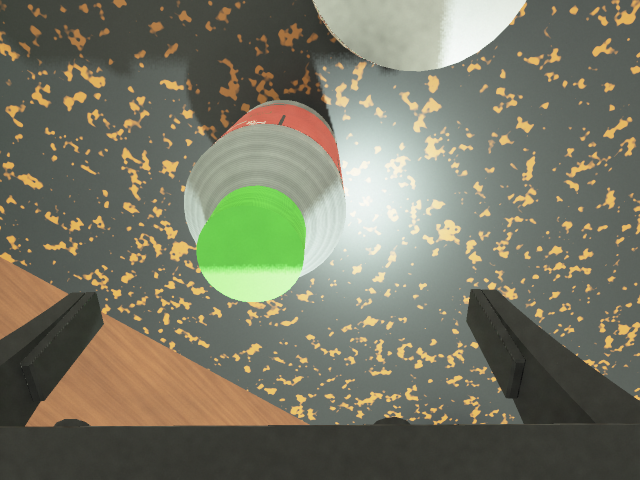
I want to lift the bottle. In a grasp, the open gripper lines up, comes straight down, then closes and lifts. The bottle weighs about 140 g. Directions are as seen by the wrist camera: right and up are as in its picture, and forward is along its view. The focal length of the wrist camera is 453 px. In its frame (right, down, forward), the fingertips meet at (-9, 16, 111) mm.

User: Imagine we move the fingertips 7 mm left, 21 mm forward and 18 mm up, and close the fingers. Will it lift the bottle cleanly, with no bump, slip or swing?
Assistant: Yes.
